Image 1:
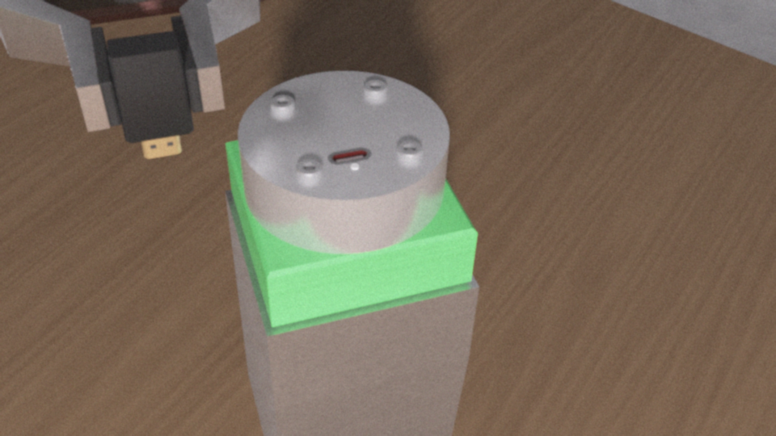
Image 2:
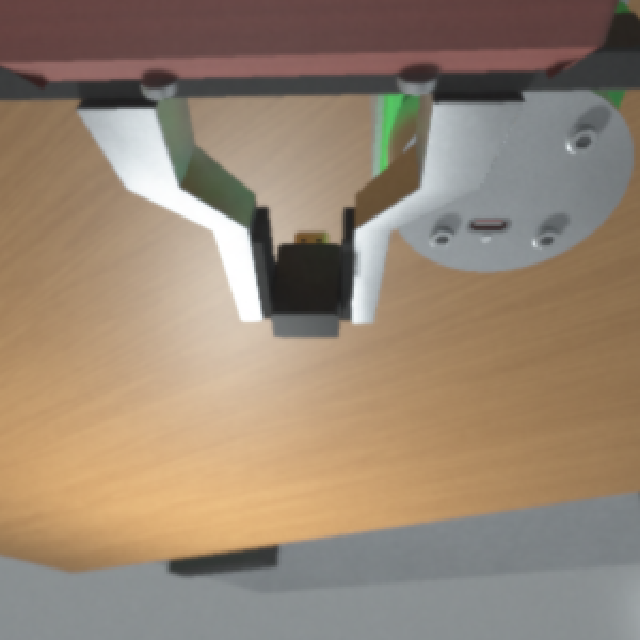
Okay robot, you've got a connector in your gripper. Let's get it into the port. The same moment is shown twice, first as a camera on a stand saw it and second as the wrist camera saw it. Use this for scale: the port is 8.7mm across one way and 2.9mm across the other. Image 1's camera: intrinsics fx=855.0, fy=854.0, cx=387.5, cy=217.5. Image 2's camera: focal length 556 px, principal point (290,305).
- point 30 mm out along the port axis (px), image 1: (349,47)
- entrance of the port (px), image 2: (488,225)
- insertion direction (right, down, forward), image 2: [0.08, -0.75, 0.66]
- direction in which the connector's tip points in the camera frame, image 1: [-0.03, 0.73, 0.68]
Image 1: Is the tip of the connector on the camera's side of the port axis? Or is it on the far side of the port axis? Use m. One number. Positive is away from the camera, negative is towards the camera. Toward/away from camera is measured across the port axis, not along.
-0.003
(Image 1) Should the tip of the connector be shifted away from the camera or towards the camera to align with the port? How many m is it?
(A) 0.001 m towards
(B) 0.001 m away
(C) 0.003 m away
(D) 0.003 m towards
C
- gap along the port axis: 0.008 m
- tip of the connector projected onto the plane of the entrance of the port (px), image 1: (168,180)
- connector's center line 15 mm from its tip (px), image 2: (308,280)
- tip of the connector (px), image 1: (163,153)
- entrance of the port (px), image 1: (349,156)
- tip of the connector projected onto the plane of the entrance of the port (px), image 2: (313,214)
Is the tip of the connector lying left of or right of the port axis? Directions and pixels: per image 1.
left
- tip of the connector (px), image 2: (312,235)
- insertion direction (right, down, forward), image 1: [-0.03, 0.73, 0.68]
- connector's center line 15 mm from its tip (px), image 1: (152,98)
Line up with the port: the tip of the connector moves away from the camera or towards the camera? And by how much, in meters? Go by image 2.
0.009 m away
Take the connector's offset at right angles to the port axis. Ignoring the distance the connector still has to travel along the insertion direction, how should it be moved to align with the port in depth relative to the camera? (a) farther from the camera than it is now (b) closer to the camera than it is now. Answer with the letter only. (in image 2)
a
